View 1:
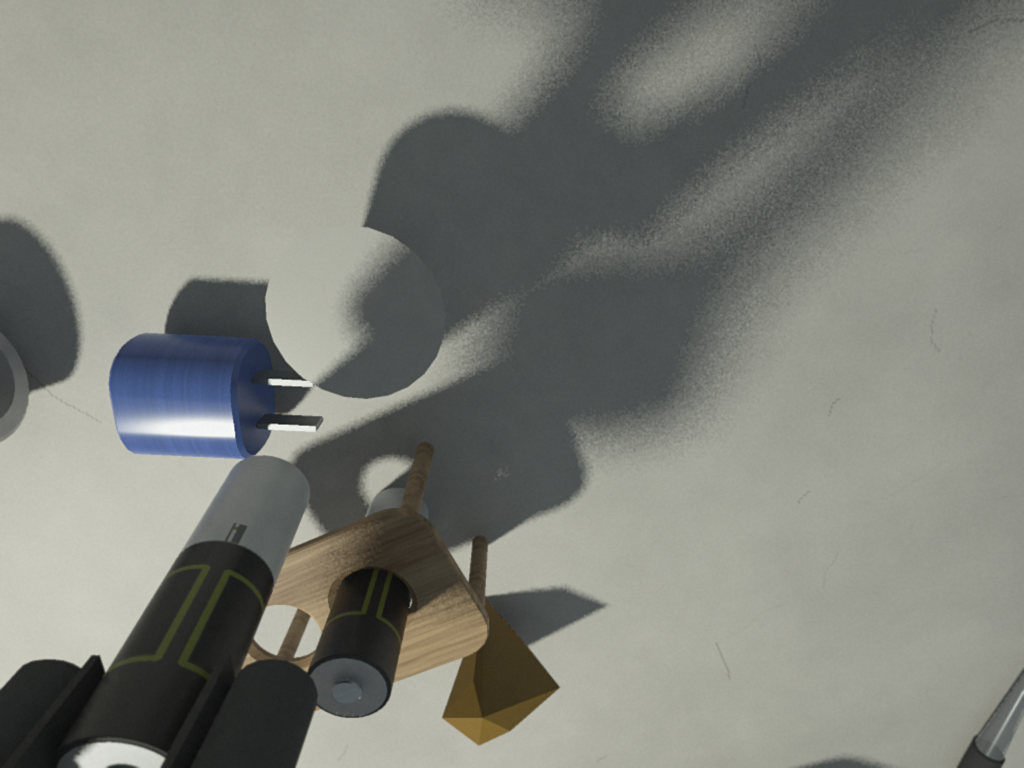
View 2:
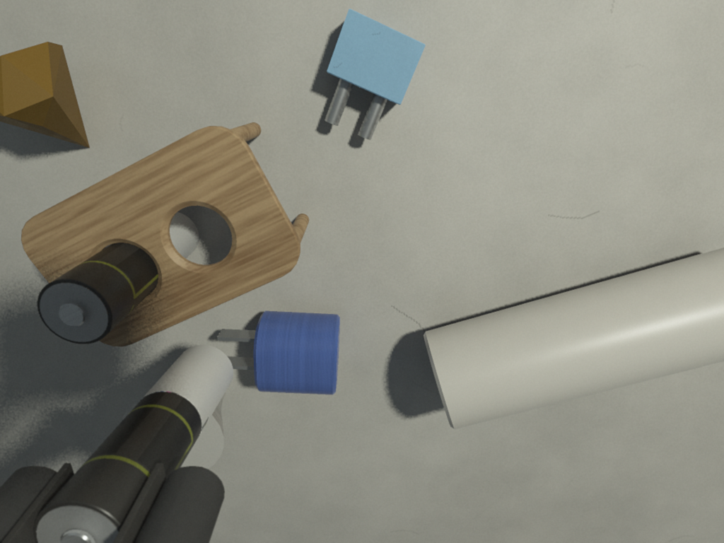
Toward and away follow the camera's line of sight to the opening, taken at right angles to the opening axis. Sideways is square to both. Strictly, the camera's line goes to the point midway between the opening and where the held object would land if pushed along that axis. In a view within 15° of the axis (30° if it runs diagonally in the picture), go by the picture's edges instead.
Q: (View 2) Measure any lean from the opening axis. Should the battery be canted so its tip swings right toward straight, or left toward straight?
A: Left
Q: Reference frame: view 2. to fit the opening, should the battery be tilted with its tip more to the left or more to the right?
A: left
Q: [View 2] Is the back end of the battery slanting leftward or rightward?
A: It slants leftward.
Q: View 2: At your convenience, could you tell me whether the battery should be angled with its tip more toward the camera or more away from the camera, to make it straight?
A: Toward
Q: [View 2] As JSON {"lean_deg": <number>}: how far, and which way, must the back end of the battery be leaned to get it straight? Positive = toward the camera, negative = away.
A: {"lean_deg": -3}
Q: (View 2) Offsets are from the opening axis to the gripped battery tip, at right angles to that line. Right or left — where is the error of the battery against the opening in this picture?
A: Right
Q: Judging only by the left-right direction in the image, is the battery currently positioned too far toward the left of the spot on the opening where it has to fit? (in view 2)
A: No
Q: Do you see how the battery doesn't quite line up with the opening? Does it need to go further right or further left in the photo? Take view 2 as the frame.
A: It needs to go further left.
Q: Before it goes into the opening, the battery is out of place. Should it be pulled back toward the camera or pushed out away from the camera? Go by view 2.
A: Pulled back
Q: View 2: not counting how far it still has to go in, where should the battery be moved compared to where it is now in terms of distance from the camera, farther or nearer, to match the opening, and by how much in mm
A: nearer, 37.4 mm
